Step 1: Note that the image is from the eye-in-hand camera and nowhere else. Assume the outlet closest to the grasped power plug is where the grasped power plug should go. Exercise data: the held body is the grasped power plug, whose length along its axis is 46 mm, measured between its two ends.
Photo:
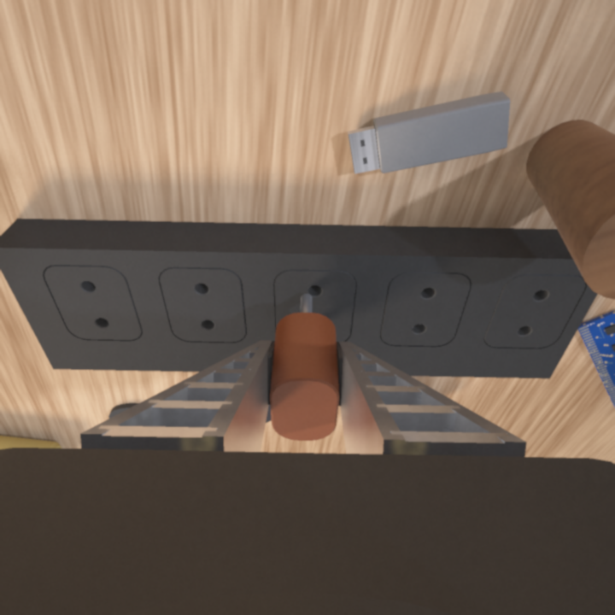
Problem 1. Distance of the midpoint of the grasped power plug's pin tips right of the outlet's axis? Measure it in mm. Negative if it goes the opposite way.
-3.2
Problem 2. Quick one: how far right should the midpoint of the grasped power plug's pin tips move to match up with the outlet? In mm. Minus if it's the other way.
3.2
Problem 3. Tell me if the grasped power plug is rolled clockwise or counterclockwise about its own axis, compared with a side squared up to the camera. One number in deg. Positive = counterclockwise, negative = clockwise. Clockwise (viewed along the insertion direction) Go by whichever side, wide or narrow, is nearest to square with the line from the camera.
0
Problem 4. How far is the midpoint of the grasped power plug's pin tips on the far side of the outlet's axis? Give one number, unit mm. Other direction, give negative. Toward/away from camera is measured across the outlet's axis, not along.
1.0
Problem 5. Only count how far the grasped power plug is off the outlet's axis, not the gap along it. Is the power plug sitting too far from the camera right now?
Yes
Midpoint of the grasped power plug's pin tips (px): (306, 315)
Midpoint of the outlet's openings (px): (314, 309)
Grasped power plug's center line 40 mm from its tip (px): (304, 397)
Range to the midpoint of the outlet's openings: 18.0 cm
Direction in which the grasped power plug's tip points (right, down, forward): [0.01, -0.66, 0.76]
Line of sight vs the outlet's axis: 41 degrees
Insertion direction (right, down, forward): [0.01, -0.66, 0.76]
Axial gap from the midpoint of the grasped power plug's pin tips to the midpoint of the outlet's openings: 2.4 mm
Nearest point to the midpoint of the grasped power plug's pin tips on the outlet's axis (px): (314, 314)
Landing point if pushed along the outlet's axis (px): (306, 311)
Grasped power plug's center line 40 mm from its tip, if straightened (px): (304, 397)
